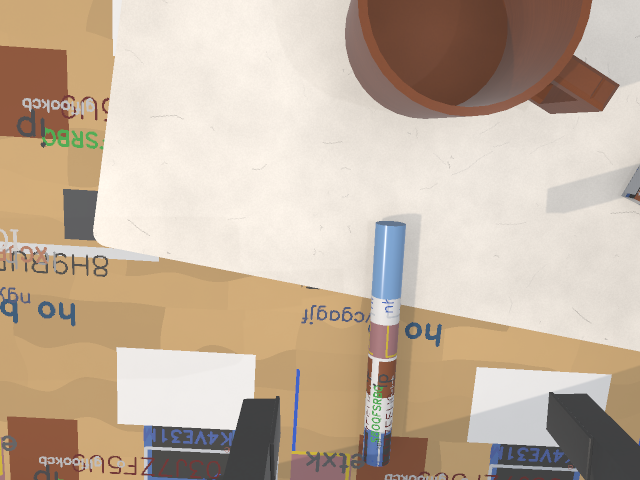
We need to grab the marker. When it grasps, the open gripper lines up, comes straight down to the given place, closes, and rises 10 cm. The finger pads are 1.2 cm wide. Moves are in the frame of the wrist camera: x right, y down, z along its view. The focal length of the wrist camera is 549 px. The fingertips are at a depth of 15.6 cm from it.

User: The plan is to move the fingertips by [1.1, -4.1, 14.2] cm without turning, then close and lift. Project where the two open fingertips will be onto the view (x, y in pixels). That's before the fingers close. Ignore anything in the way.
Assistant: [319, 254] and [459, 253]

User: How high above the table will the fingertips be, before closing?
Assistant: 0.7 cm

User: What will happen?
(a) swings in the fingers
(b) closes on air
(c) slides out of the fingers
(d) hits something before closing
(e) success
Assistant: e

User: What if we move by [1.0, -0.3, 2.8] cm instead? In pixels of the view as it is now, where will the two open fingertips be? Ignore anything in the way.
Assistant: [314, 377] and [540, 374]
